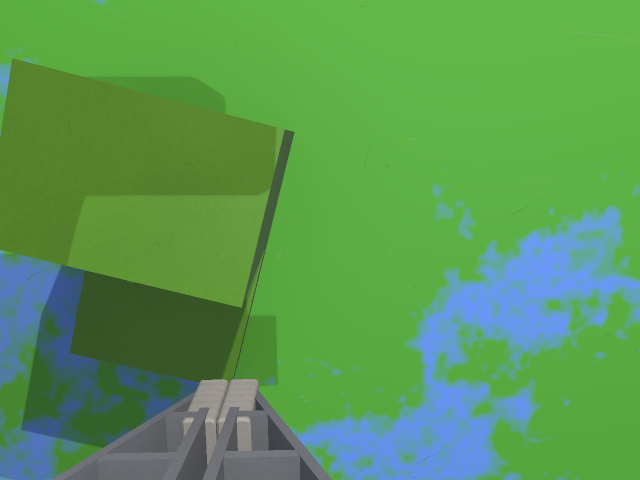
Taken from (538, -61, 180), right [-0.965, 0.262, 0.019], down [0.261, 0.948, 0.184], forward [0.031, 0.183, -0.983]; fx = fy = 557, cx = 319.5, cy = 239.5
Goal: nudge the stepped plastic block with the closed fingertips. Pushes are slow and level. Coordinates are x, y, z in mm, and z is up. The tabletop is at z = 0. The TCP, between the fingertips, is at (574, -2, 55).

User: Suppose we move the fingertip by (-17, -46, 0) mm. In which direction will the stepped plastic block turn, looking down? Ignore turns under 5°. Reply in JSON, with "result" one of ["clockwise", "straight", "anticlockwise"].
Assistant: {"result": "anticlockwise"}

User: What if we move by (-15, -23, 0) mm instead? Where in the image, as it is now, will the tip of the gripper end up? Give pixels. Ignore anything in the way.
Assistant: (262, 310)

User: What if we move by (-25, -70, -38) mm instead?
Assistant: (261, 105)

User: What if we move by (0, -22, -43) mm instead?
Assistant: (228, 280)

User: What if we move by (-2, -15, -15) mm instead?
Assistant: (227, 330)

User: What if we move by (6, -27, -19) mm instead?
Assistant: (189, 292)

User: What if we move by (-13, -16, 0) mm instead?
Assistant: (262, 336)

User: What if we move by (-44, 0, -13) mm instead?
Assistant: (398, 347)
